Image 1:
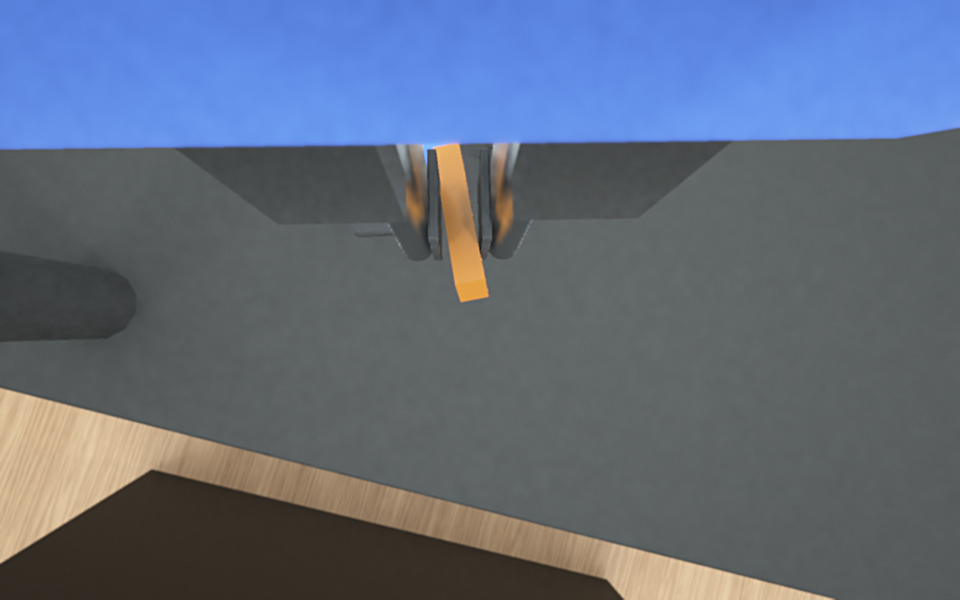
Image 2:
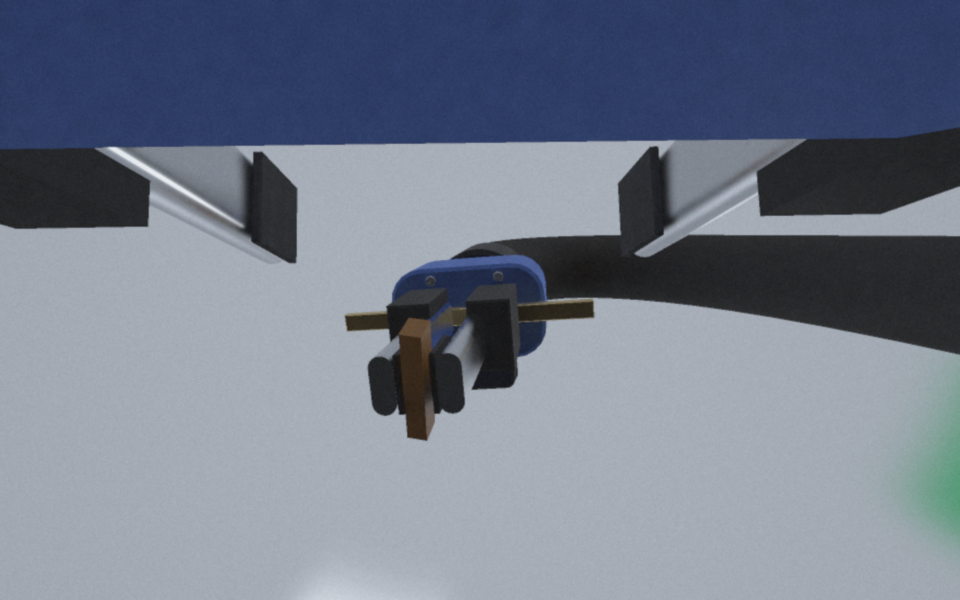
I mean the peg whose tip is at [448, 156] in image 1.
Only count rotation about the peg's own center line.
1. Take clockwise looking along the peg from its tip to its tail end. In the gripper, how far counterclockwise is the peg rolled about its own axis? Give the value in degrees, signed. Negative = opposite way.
-7

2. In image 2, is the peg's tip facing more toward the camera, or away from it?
Toward

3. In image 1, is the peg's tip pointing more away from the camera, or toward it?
Away

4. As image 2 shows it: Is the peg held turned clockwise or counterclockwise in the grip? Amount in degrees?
7° clockwise
